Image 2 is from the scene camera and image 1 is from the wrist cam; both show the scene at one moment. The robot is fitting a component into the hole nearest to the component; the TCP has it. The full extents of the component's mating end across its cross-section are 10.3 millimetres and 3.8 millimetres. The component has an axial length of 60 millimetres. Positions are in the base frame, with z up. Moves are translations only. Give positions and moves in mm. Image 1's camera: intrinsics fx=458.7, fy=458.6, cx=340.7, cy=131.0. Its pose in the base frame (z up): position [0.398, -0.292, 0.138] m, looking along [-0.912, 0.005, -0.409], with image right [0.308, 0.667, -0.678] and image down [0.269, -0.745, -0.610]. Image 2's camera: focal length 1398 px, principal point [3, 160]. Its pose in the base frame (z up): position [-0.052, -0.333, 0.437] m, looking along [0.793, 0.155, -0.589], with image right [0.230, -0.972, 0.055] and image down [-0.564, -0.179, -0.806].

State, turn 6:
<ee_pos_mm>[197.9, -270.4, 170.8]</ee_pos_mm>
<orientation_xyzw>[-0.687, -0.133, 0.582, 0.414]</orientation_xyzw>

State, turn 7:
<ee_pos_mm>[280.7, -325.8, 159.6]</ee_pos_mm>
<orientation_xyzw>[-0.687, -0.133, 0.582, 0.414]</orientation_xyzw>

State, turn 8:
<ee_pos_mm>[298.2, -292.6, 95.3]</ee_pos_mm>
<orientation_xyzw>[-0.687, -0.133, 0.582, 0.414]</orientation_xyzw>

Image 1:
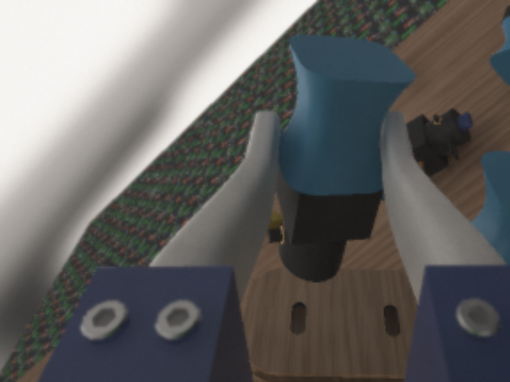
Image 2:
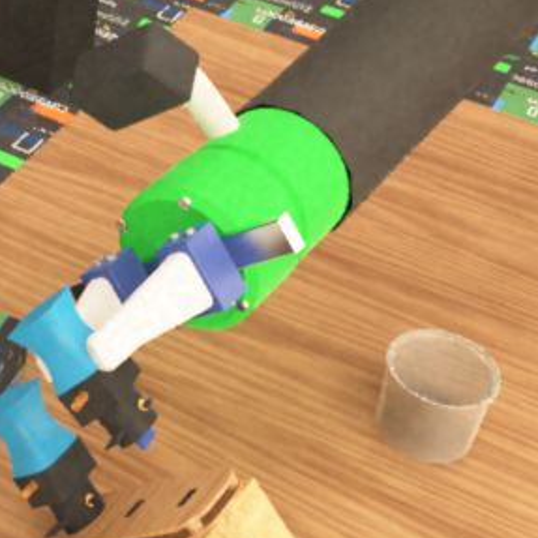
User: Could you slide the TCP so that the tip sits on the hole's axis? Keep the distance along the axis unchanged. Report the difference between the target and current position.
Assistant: [-1.5, -0.8, 1.4]
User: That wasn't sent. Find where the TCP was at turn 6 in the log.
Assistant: [197.9, -270.4, 170.8]
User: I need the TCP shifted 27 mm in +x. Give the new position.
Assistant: [325.2, -292.6, 95.3]
